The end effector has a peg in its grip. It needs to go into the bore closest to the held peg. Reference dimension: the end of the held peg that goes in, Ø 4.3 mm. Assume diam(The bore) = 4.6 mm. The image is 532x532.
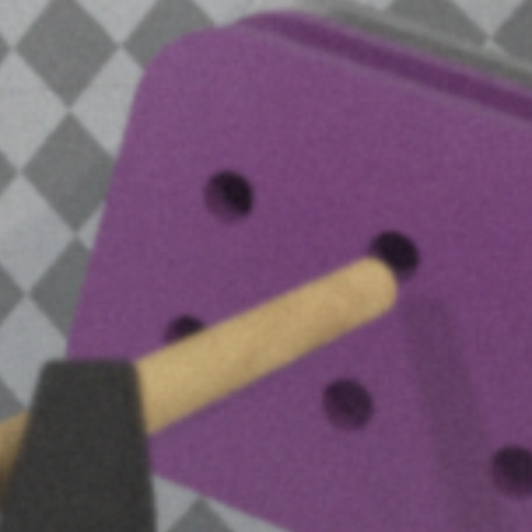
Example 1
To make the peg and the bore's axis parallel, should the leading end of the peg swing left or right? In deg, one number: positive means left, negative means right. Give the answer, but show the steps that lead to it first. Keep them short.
Leading end at [372, 286]
20 mm back along its center line: [210, 364]
If it were straight, that would be at [294, 376]
The difference has a component of 89.8 px left
At about 14.62 px/mm, that's 89.8 / 14.62 = 6.1 mm
Its tail end leans asin(6.1 / 20) = 18° that way, so its leading end points right
So: 18
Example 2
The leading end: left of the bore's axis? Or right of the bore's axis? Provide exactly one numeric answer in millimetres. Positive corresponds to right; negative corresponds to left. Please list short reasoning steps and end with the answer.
Leading end at [372, 286], bore at [392, 258]
Gap along the axis ≈ 6.2 mm
Pushed straight in, it lands at [390, 265]
Its miss has a component of 1.8 px left
Scale that way ≈ 11.85 px/mm
Offset = 1.8 / 11.85 = 0.2 mm
So: -0.2
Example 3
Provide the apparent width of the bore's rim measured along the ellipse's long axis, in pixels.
56 px
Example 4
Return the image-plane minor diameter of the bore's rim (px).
52 px
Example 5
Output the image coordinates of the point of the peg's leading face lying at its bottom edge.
[372, 313]
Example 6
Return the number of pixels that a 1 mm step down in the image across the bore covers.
11.9
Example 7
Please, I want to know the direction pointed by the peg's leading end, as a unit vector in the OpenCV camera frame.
[0.53, -0.08, 0.84]
